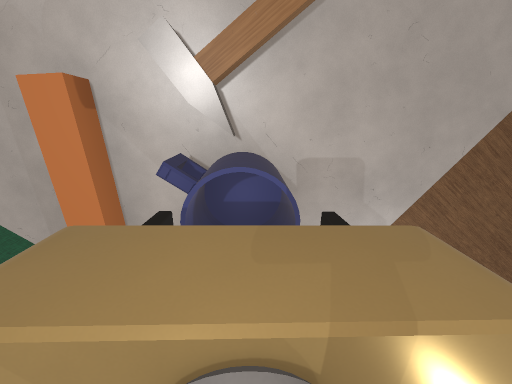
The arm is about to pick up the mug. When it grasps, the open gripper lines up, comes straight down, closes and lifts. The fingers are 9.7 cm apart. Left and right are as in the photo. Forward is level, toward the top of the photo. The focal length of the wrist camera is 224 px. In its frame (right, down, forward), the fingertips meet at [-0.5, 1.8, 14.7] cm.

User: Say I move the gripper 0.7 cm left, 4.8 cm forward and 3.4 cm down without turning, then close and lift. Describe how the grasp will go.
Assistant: The fingers miss it, and close on air.

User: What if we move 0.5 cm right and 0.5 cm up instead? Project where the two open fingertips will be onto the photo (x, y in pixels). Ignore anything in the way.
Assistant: [179, 222] and [331, 222]

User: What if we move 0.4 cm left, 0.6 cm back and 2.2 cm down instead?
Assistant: [178, 214] and [306, 214]

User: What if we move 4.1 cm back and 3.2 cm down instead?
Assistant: [190, 247] and [305, 247]

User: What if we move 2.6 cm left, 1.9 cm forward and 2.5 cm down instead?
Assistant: [145, 180] and [278, 181]

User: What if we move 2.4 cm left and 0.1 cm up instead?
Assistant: [135, 220] and [285, 220]

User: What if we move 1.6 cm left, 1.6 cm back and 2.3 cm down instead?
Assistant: [163, 226] and [289, 226]

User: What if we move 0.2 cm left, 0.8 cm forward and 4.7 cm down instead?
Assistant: [187, 187] and [302, 187]
